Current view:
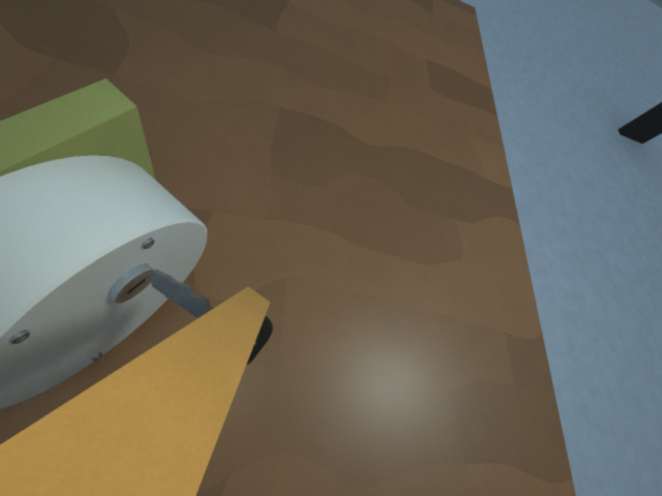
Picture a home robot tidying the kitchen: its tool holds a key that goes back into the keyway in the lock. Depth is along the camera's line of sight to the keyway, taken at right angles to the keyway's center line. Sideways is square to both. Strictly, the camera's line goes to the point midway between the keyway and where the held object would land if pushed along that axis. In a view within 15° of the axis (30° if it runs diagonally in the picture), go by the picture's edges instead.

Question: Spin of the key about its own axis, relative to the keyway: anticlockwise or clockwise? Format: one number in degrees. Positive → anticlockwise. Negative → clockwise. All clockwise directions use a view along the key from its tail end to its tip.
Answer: 38
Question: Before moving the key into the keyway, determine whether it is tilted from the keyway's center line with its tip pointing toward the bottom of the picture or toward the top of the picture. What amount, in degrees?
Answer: 7° down
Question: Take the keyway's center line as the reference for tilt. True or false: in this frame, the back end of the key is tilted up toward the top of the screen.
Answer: True
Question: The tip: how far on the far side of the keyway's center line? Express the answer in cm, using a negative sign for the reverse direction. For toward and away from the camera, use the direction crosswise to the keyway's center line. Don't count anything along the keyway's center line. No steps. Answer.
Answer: -2.25
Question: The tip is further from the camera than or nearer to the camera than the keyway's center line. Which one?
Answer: nearer
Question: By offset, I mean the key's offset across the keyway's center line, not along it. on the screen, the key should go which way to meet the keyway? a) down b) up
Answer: a
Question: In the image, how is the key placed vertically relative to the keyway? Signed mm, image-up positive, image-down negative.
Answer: +7.5 mm
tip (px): (153, 272)
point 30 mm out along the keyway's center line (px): (189, 334)
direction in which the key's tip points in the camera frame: [-0.80, -0.60, -0.08]
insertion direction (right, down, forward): [-0.74, -0.67, 0.00]
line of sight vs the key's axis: 74°
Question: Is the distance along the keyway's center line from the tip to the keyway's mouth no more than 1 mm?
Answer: no
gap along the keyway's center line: 0.75 cm
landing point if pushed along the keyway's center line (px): (137, 258)
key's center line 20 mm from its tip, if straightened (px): (193, 309)
